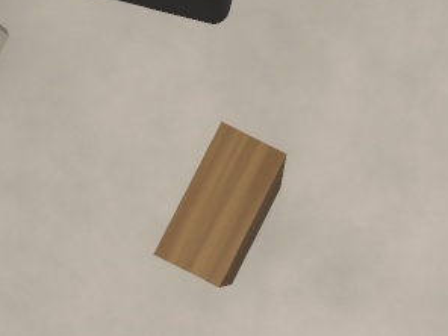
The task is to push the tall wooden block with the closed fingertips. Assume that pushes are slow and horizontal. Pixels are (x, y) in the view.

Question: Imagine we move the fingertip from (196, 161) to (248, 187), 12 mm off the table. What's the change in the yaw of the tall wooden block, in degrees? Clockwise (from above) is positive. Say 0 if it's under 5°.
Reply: 35
